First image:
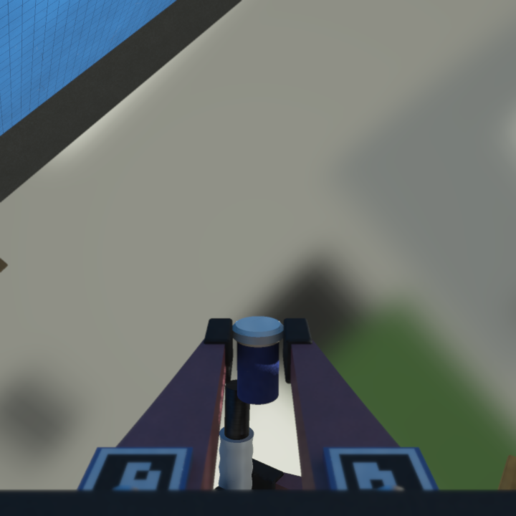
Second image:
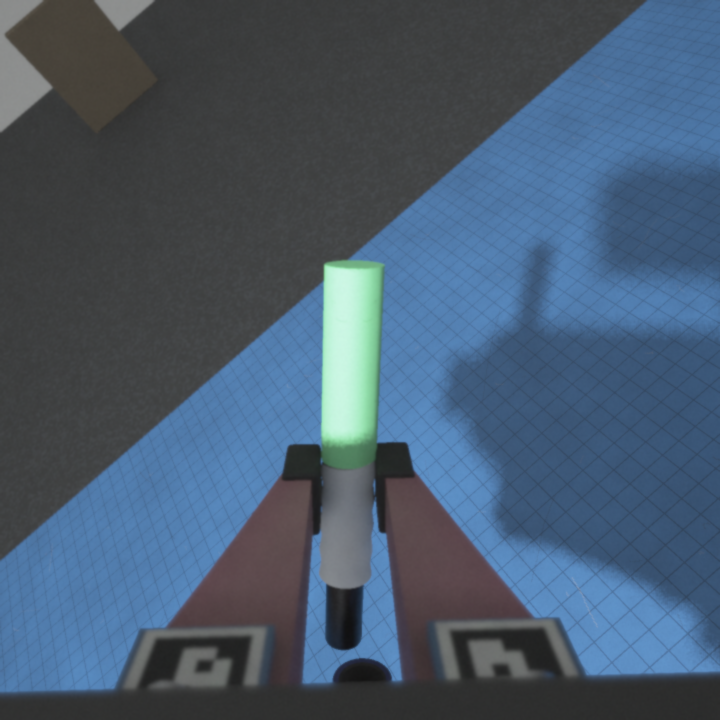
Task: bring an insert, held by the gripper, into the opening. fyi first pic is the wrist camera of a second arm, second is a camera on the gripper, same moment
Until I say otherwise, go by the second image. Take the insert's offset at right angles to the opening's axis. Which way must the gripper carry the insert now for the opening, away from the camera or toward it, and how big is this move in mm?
Toward the camera, 11.4 mm.
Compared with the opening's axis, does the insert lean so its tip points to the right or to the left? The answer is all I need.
Left
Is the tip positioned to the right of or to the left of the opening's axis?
Left
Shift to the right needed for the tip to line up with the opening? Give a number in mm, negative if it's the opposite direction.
4.2
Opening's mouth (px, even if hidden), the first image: [258, 394]
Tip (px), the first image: [237, 384]
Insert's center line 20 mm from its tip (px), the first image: [236, 437]
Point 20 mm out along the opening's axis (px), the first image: [258, 449]
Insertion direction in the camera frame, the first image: [0.00, -0.98, -0.21]
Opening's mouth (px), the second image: [362, 679]
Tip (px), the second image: [343, 638]
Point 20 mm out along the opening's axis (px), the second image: [361, 603]
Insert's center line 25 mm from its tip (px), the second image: [346, 546]
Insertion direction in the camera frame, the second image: [0.01, 0.96, 0.29]
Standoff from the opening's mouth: 1.8 mm
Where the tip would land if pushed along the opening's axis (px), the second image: [343, 644]
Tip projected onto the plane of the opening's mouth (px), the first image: [237, 379]
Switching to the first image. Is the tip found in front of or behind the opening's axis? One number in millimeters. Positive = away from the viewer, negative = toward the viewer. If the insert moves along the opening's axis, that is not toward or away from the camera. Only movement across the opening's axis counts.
10.1
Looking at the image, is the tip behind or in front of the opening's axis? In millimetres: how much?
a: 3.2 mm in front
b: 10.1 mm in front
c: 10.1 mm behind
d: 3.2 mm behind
c
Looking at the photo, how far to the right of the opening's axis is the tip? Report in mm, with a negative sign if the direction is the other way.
-6.7
